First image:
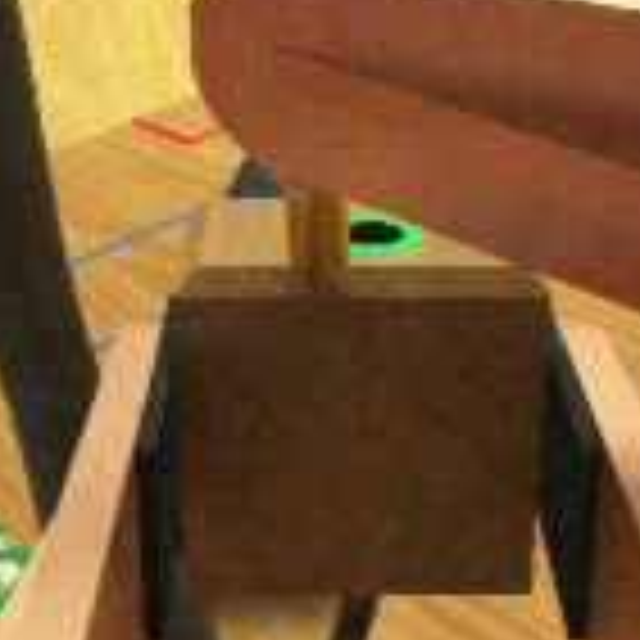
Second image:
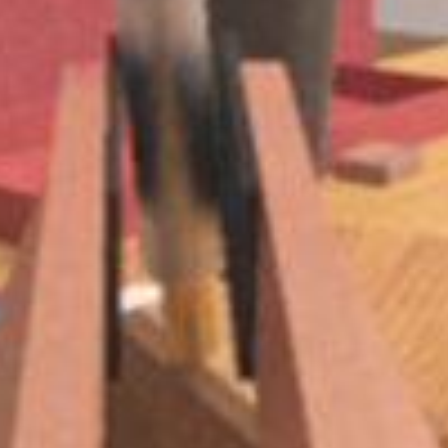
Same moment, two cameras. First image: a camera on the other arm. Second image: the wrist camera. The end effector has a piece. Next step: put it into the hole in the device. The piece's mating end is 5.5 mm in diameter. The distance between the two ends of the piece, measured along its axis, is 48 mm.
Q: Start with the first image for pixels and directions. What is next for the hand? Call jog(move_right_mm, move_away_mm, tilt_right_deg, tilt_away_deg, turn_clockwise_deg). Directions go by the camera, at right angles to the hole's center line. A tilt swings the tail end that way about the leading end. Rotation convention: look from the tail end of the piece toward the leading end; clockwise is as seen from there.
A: jog(4.7, 8.2, 4, 11, 0)

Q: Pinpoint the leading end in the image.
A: [320, 265]

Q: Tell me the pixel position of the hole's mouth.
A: [372, 233]

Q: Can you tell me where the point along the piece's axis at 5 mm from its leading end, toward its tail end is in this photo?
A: [316, 219]

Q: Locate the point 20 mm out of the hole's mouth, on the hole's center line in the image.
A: [375, 28]

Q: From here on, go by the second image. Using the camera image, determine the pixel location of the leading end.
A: [192, 353]

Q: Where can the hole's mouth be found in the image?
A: [280, 362]

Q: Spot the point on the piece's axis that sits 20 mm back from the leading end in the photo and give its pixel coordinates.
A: [176, 182]

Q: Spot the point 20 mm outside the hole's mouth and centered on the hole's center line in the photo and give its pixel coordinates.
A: [307, 188]

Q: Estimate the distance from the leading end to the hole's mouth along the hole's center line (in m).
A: 0.0005

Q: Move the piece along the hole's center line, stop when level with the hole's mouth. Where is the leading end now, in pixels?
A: [192, 357]

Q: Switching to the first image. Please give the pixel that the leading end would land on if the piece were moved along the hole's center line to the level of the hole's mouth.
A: [320, 270]

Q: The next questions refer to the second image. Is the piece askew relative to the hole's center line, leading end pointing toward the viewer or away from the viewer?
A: away

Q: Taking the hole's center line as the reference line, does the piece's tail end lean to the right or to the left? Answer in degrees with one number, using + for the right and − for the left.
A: -11

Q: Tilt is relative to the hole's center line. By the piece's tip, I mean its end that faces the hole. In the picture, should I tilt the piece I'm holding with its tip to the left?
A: Yes

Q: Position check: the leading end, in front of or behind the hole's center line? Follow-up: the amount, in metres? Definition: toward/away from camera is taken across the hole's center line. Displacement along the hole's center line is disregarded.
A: 0.0019 m in front

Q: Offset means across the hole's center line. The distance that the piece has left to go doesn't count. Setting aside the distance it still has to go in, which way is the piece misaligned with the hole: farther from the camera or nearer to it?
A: Nearer
